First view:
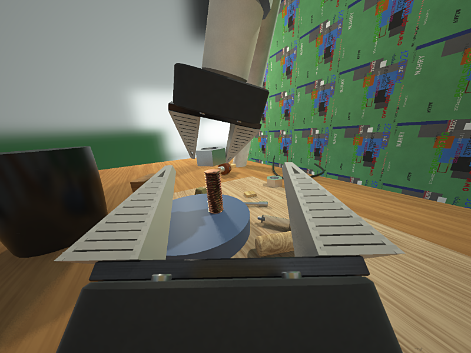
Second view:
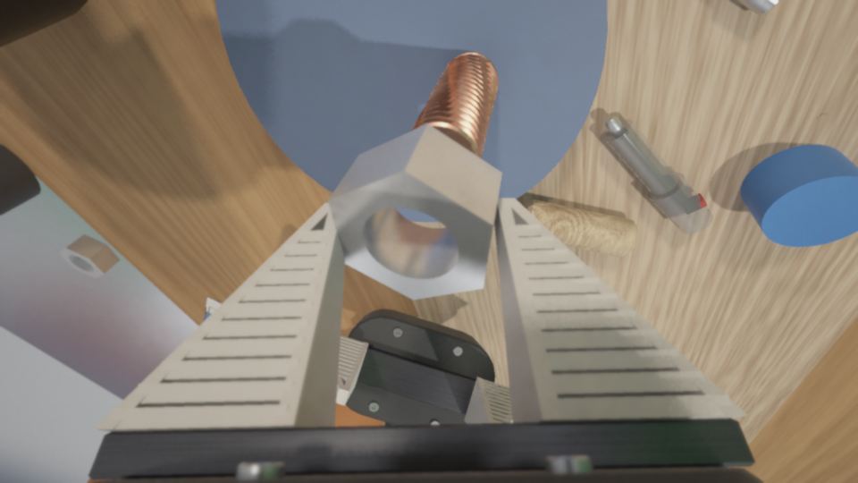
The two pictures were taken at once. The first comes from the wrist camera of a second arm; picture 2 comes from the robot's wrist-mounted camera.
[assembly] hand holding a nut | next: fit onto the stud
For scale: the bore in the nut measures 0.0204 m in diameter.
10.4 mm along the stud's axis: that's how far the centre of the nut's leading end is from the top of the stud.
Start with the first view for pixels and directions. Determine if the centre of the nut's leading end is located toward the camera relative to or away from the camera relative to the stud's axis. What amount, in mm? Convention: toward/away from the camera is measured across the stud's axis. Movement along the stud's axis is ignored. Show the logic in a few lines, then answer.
The first view: leading end at x=211, y=163, stud at x=212, y=170
The second view: leading end at x=428, y=196, stud at x=439, y=160
Let g be the gap along the axis, d the offset away from the first view's camera, and s the offset to the right in the first view
s ≈ -0.1 mm
In the first view it looks 9.3 mm out along the axis: 0.97 g + 0.23 d = 9.3
In the second view it looks 8.7 mm out along the axis: 0.54 g - 0.82 d - 0.17 s = 8.7
Solving: g = 10.5 mm, d = -3.7 mm
=> toward, 3.7 mm
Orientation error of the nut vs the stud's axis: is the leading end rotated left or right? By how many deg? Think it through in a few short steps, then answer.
Leading end at x=211, y=163
10 mm back along its center line: x=210, y=154
If it were straight, that would be at x=210, y=154
The difference has a component of 0.1 px left
At about 0.87 px/mm, that's 0.1 / 0.87 = 0.1 mm
Its rear end leans asin(0.1 / 10) = 1° that way, so its leading end points right
=> right, 1°
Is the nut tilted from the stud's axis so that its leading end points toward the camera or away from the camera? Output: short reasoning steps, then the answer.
If it were straight, the nut would be seen about 80° from end-on
It's seen about 78° from end-on
Its rear end leans 80 - 78 = 2° toward the camera, so its leading end points away from the camera
=> away
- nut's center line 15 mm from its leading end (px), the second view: x=412, y=239
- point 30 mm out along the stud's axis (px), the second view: x=408, y=241
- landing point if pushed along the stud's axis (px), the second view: x=437, y=172
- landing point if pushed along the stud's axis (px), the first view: x=212, y=171
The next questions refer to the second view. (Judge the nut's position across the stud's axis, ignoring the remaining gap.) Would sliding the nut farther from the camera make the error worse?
Yes
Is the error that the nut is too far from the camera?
Yes
